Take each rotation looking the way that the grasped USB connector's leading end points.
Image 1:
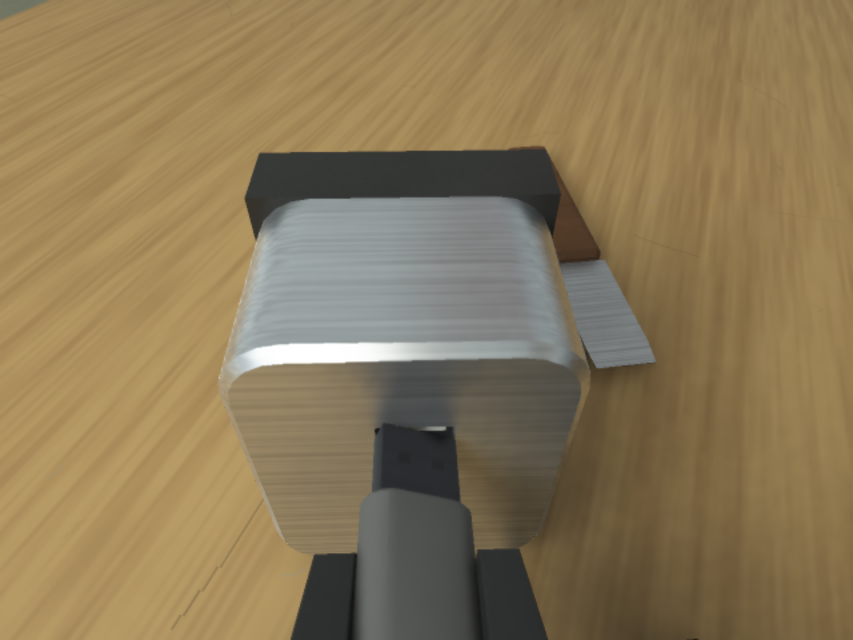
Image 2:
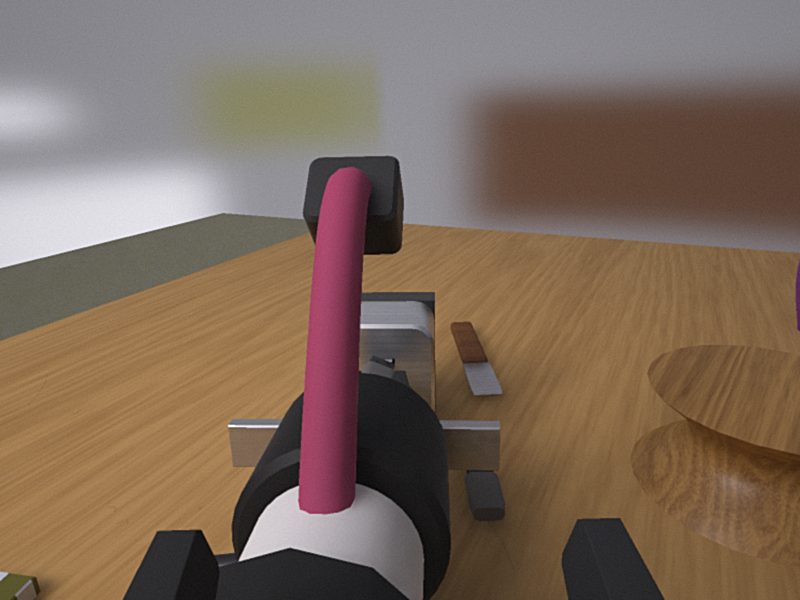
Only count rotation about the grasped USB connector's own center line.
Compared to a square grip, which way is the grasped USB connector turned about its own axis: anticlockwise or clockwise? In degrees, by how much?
Clockwise, 22°
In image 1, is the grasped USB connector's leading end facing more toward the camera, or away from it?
Away
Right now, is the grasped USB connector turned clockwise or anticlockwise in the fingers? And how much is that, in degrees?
Clockwise, 22°
